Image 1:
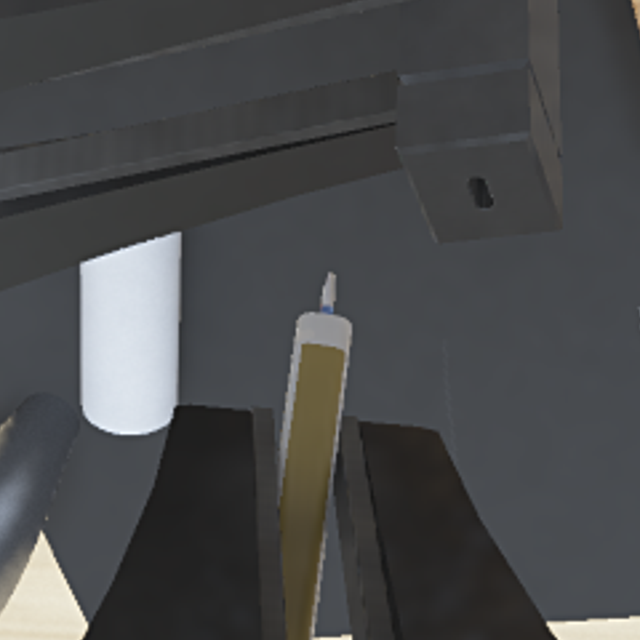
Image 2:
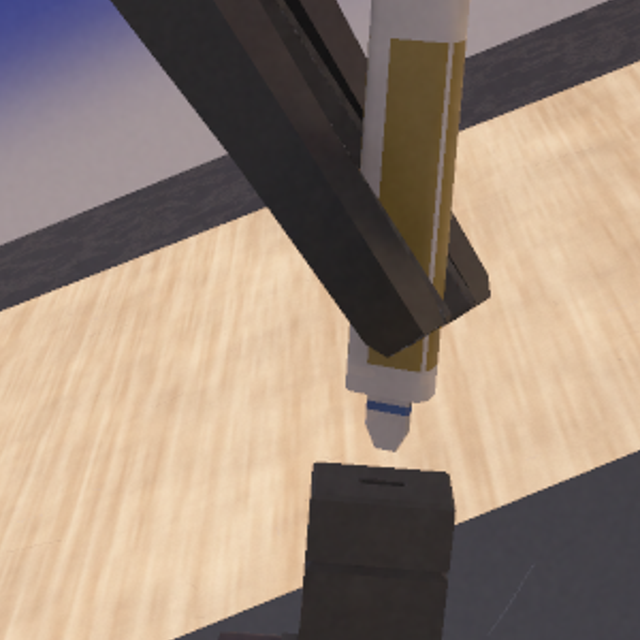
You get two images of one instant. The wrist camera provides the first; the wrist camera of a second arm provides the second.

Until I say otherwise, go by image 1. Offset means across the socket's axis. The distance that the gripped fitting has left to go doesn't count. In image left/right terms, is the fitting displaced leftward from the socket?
Yes
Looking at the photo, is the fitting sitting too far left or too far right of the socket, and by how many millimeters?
Too far left, 10.5 mm
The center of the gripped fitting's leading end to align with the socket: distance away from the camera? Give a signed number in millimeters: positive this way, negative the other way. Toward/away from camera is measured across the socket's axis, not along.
-2.2
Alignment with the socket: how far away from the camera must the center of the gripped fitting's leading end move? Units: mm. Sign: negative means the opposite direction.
-2.2
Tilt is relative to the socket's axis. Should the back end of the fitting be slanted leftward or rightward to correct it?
It should be slanted rightward.
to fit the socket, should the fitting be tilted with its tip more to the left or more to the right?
left
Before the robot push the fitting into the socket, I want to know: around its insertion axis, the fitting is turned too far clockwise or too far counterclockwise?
Too far clockwise
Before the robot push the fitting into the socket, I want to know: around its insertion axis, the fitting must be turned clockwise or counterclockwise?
Counterclockwise
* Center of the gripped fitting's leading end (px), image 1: (330, 280)
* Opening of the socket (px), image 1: (480, 193)
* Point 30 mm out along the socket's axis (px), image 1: (479, 576)
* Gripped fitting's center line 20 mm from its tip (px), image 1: (296, 529)
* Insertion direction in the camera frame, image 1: [0.14, -0.82, 0.56]
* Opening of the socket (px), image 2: (382, 482)
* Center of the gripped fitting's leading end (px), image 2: (385, 449)
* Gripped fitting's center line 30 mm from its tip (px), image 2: (415, 68)
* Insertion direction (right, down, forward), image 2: [-0.05, 0.95, 0.31]
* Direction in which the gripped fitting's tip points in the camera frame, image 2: [-0.02, 0.93, 0.37]
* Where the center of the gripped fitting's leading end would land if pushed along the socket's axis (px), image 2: (378, 524)
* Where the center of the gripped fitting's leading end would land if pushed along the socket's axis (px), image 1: (333, 206)
